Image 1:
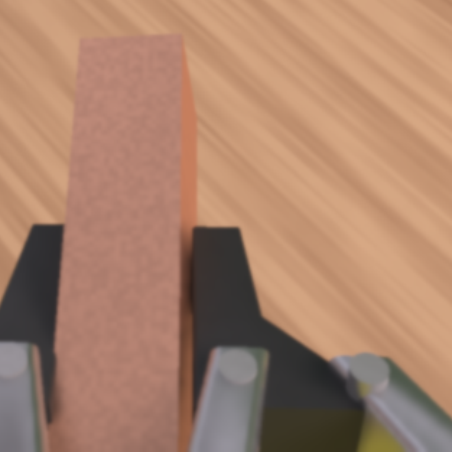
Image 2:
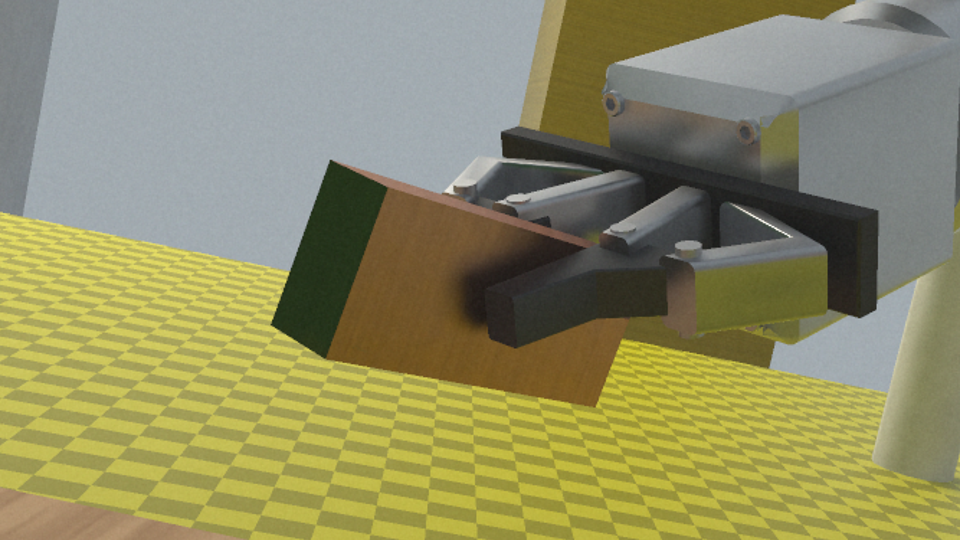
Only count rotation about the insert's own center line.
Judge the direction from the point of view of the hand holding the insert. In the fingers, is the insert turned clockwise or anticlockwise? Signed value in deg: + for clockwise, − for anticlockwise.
-5.8
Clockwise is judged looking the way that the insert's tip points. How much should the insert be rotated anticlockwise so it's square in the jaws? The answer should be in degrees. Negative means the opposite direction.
-5.8
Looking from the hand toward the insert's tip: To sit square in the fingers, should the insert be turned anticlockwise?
No
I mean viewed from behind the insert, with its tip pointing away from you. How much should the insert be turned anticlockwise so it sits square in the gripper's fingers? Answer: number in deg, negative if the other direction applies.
-5.8
